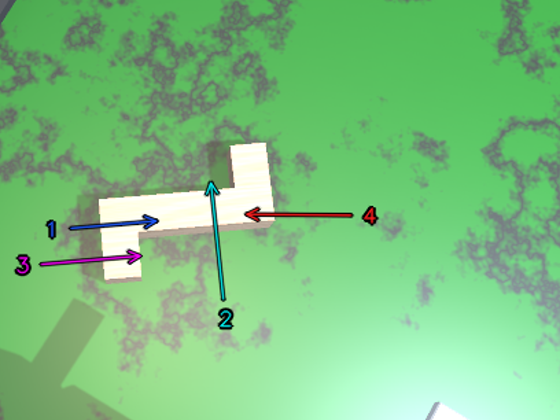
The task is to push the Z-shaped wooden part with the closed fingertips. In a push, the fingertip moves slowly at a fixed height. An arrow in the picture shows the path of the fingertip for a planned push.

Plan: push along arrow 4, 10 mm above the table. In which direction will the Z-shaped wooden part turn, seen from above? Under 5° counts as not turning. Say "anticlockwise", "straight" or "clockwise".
straight
